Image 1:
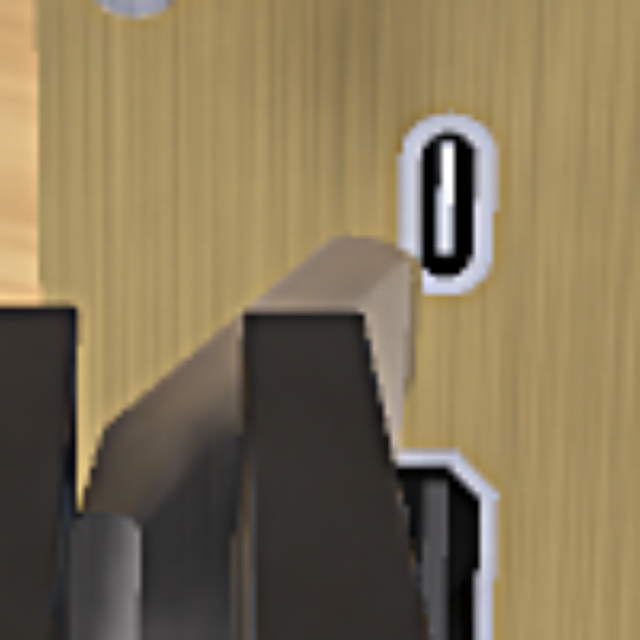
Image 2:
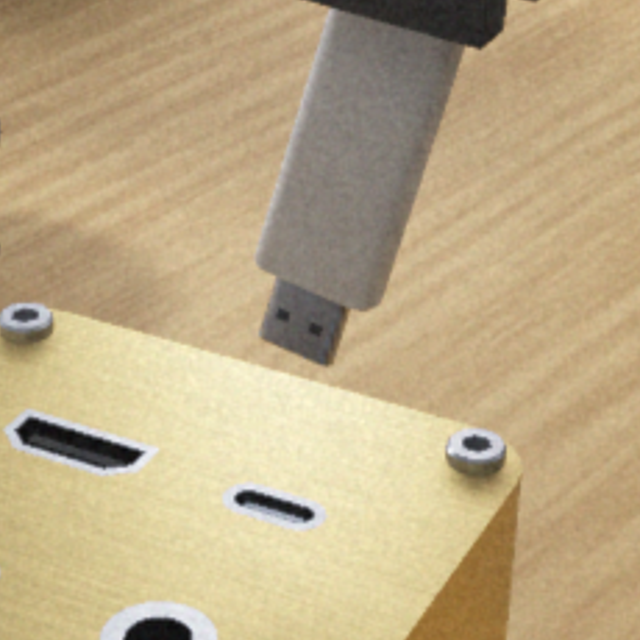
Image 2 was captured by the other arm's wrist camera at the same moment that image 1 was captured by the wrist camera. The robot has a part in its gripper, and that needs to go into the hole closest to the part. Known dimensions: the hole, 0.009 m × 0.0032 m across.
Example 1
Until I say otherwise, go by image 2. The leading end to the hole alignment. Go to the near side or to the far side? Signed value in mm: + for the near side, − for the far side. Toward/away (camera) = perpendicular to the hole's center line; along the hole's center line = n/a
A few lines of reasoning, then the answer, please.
Image 2: leading end at (295, 351), hole at (274, 506)
Image 1: leading end at (396, 323), hole at (447, 205)
Let g be the gap along the axis, d the offset away from image 2's camera, and s the offset to the right in image 2
s ≈ 1.9 mm
In image 2 it looks 15.3 mm out along the axis: 0.81 g + 0.59 d = 15.3
In image 1 it looks -3.5 mm across the axis (right is positive): -0.95 d - 0.3 s = -3.5
Solving: g = 16.6 mm, d = 3.1 mm
Answer: 3.1
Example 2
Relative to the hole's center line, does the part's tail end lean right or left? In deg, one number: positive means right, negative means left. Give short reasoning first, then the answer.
Leading end at (295, 351)
30 mm back along its center line: (386, 60)
If it were straight, that would be at (299, 69)
The difference has a component of 88.7 px right
At about 10.86 px/mm, that's 88.7 / 10.86 = 8.2 mm
Its tail end leans asin(8.2 / 30) = 16° that way, so its leading end points left
Answer: 16
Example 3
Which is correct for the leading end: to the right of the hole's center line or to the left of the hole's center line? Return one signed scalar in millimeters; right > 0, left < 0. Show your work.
Leading end at (295, 351), hole at (274, 506)
Gap along the axis ≈ 16.7 mm
Pushed straight in, it lands at (292, 489)
Its miss has a component of 18.2 px right
Scale that way ≈ 9.8 px/mm
Offset = 18.2 / 9.8 = 1.9 mm
Answer: 1.9
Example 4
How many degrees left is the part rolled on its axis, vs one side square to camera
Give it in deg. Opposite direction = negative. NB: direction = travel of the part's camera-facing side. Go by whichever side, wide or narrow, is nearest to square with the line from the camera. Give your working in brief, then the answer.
Across its leading end, its midline runs from (259, 335) to (331, 367)
Square to the camera, that would run from (255, 338) to (334, 363)
So it's rolled about 20° left
Answer: 20
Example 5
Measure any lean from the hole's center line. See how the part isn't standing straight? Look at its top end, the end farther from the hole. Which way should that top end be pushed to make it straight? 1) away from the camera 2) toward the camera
2
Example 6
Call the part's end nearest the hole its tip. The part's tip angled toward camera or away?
toward
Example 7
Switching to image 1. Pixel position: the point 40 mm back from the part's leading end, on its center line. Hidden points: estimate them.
(151, 556)
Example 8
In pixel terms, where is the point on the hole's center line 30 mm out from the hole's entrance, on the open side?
(479, 440)
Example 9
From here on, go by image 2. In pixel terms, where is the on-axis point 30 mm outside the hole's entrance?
(277, 247)
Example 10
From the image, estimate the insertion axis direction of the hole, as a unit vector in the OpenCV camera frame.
[-0.02, 0.84, 0.55]
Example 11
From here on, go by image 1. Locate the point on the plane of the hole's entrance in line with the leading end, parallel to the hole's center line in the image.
(384, 200)
